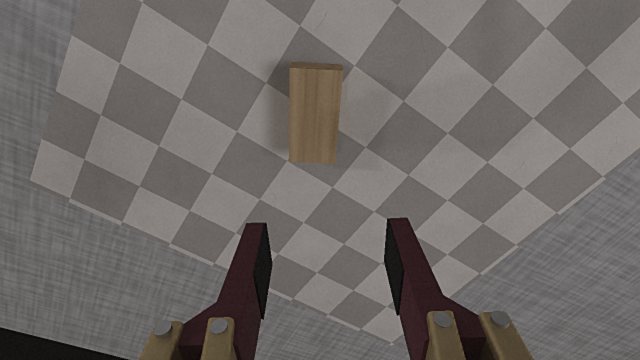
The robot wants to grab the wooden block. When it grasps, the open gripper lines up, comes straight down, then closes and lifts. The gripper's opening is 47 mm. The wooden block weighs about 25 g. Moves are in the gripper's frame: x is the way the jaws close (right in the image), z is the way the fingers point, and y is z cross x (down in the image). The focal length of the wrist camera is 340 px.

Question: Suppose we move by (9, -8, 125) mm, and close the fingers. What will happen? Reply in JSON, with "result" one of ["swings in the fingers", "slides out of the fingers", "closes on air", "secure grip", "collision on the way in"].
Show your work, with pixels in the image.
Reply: Open fingertips: (302, 117) and (368, 114)
Their height above the table: 7 mm
Way in: a finger hits the wooden block at (302, 137).
Answer: {"result": "collision on the way in"}
